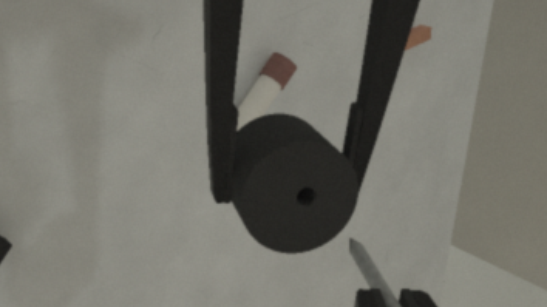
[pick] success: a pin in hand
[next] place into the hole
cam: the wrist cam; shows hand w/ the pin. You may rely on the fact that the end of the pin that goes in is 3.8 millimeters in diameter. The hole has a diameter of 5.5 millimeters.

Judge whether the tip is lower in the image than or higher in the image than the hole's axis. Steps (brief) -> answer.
Tip at (350, 238), hole at (306, 196)
Gap along the axis ≈ 26.2 mm
Pushed straight in, it lands at (316, 198)
Its miss has a component of 2.6 px down in the image
Scale that way ≈ 3.2 px/mm
Offset = 2.6 / 3.2 = 0.8 mm
So: lower

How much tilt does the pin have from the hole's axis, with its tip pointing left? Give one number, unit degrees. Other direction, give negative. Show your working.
Tip at (350, 238)
30 mm back along its center line: (388, 302)
If it were straight, that would be at (402, 300)
The difference has a component of 14.1 px left
At about 4.44 px/mm, that's 14.1 / 4.44 = 3.2 mm
Its tail end leans asin(3.2 / 30) = 6° that way, so its tip points right
So: -6
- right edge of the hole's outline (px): (315, 196)
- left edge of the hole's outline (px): (297, 197)
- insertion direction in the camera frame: [-0.15, -0.40, 0.91]
